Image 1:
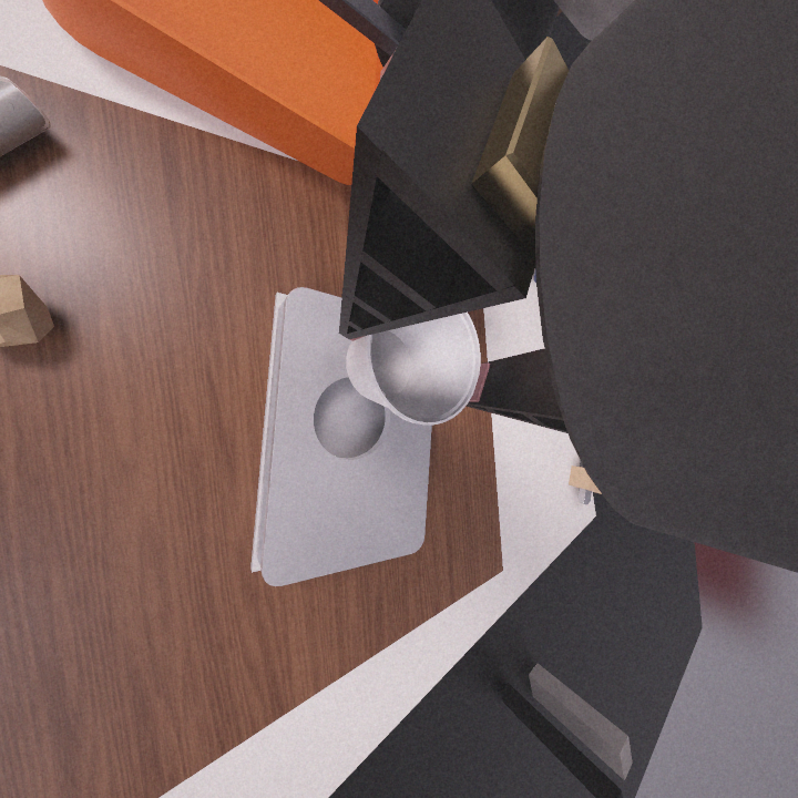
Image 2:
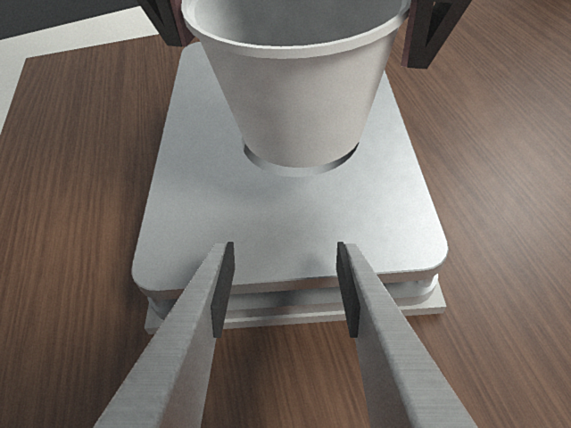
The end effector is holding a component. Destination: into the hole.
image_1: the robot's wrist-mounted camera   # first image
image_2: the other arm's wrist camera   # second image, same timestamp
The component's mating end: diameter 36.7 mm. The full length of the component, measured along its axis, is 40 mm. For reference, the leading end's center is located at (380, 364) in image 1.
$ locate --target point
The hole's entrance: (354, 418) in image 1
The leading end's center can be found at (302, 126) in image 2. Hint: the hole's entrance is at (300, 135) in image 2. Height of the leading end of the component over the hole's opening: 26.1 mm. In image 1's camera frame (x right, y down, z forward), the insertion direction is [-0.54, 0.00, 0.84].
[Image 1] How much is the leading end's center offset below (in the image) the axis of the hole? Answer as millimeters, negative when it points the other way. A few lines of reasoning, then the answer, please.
Leading end at (380, 364), hole at (354, 418)
Gap along the axis ≈ 26.1 mm
Pushed straight in, it lands at (358, 369)
Its miss has a component of 48.9 px up in the image
Scale that way ≈ 1.76 px/mm
Offset = 48.9 / 1.76 = 27.8 mm
Answer: -27.8

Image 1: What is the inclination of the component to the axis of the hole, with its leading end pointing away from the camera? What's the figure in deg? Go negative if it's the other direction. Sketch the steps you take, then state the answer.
Leading end at (380, 364)
30 mm back along its center line: (416, 357)
If it were straight, that would be at (416, 357)
The difference has a component of 0.4 px towards the camera
At about 1.97 px/mm, that's 0.4 / 1.97 = 0.2 mm
Its rear end leans asin(0.2 / 30) = 0° that way
Answer: 0

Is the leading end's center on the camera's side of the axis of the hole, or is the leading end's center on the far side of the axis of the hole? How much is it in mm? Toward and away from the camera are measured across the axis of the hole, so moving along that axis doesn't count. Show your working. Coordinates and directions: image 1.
Image 1: leading end at (380, 364), hole at (354, 418)
Image 2: leading end at (302, 126), hole at (300, 135)
Let g be the gap along the axis, d the offset away from image 1's camera, and s the offset downward in image 1
s ≈ -27.7 mm
In image 1 it looks 9.0 mm out along the axis: 0.42 g + 0.89 d + 0.18 s = 9.0
In image 2 it looks 2.6 mm out along the axis: 0.78 g - 0.1 d + 0.62 s = 2.6
Solving: g = 25.8 mm, d = 3.5 mm
Answer: Far side, 3.5 mm
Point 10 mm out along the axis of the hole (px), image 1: (362, 419)
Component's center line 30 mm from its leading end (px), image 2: (298, 30)
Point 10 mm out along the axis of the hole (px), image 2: (298, 114)
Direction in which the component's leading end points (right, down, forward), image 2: [0.07, 0.65, 0.76]
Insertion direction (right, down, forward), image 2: [0.07, 0.65, 0.76]
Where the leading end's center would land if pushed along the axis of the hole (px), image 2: (305, 185)
